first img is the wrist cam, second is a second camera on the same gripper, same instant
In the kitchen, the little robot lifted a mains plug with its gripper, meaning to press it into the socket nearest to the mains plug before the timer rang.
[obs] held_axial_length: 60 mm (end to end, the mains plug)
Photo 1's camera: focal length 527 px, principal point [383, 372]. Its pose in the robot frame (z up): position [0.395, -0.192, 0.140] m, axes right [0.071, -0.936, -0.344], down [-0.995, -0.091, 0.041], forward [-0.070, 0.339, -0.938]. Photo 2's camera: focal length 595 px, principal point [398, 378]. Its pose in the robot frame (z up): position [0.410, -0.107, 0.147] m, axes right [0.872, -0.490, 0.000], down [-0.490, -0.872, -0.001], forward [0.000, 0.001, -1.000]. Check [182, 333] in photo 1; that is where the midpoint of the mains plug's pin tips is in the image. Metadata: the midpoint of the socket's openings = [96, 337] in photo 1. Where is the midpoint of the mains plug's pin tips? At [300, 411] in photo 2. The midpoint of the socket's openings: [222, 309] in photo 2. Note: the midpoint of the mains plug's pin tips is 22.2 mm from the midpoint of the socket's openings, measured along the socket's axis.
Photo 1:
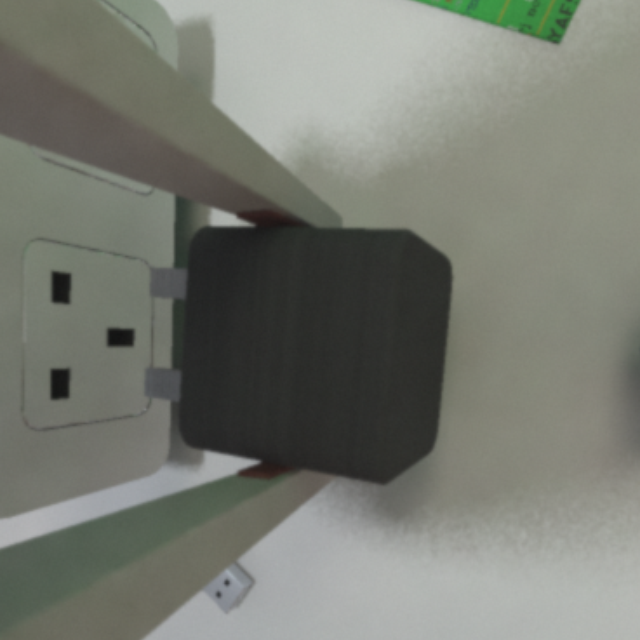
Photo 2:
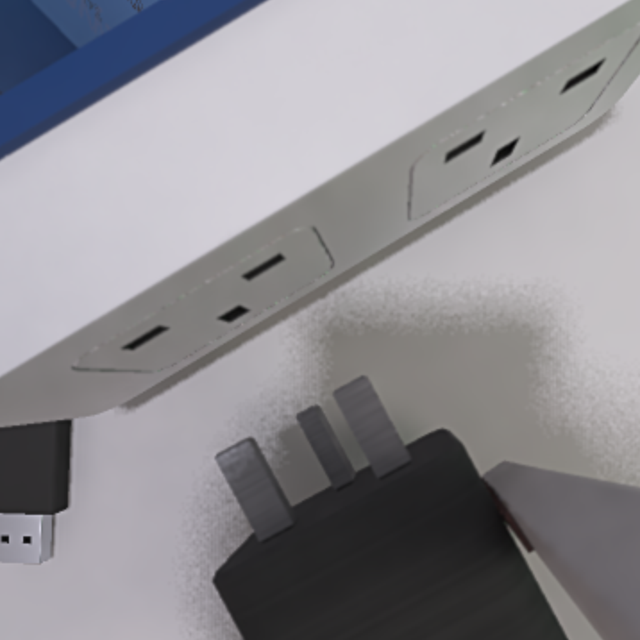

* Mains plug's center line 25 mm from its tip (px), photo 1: [272, 342]
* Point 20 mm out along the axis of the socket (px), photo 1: [160, 340]
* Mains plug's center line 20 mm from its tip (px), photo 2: [352, 507]
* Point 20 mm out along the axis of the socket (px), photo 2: [280, 407]
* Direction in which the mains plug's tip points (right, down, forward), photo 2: [-0.47, -0.88, 0.00]
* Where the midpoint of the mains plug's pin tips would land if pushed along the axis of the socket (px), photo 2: [238, 307]
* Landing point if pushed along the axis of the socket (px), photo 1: [111, 330]
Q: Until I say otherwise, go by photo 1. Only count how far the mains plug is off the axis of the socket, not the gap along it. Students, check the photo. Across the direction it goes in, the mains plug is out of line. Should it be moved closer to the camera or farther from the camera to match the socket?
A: Closer
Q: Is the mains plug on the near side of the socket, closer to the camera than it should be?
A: No
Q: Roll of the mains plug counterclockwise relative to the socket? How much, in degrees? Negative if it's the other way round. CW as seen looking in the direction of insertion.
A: 0
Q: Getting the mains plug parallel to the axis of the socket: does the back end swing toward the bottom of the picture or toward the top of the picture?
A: Up
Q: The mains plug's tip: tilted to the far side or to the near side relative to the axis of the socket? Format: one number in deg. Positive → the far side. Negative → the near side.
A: 0
